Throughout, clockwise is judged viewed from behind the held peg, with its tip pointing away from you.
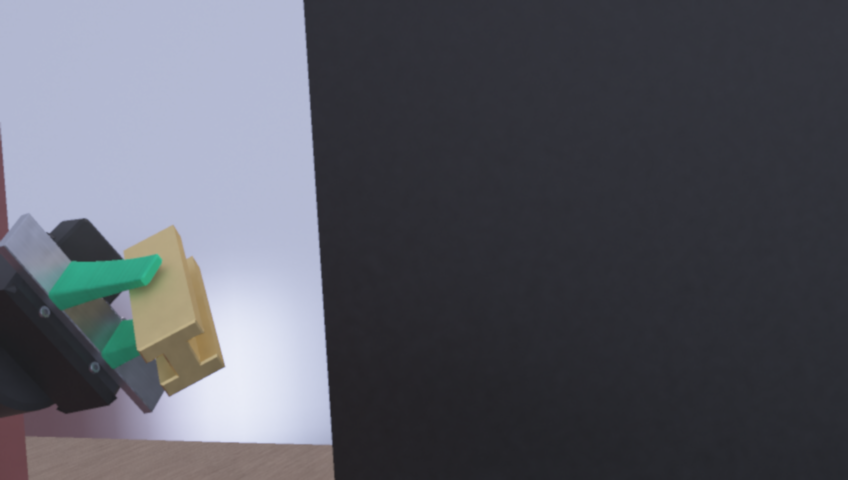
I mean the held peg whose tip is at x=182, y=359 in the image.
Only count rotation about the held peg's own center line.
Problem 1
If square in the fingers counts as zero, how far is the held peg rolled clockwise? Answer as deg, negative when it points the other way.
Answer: -6
